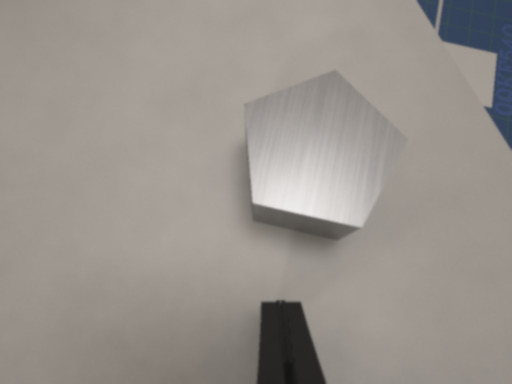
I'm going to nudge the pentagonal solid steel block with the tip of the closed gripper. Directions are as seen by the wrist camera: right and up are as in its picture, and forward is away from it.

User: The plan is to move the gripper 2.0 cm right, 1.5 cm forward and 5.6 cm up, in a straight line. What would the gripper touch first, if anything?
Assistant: The pentagonal solid steel block
